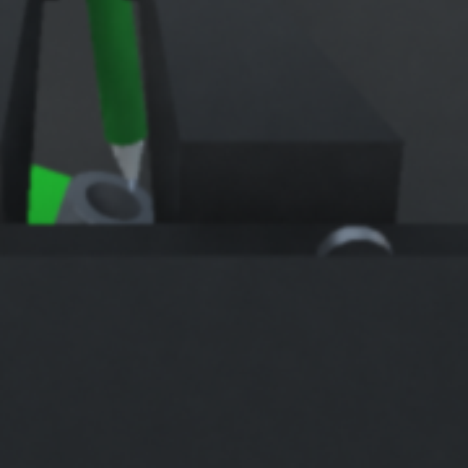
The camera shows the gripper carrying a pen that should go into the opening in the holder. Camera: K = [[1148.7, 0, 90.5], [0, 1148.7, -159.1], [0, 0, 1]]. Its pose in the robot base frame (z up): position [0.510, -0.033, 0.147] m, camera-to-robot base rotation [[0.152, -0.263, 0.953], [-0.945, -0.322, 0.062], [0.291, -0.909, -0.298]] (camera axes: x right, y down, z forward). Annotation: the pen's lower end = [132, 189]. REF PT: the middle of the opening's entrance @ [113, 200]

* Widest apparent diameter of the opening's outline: 59 px
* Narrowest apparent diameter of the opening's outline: 33 px
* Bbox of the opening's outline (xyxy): [85, 182, 141, 220]
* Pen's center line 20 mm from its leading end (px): [119, 87]
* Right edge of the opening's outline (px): [140, 212]
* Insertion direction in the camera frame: [-0.29, 0.91, 0.30]
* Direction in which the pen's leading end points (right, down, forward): [0.12, 0.94, 0.32]
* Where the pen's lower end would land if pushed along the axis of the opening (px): [130, 196]
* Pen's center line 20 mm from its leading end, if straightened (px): [169, 90]
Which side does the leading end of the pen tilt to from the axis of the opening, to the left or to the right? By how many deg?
23 degrees right
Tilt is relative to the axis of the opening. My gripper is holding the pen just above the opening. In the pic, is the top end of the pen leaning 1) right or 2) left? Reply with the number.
2
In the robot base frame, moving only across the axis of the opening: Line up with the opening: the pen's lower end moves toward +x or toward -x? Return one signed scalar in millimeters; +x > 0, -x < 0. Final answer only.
-3.0
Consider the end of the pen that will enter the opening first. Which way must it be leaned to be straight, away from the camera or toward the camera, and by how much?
Toward the camera, 6°
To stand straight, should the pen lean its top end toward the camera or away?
away
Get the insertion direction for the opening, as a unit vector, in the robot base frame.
[0.00, 0.00, -1.00]
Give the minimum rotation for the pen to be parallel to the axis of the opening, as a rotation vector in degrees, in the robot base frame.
[23, 4, 0]
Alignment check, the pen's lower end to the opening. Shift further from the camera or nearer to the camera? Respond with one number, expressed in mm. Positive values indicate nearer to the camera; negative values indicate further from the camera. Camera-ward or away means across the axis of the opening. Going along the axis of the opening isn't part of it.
3.2
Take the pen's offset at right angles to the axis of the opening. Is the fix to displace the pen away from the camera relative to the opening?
No
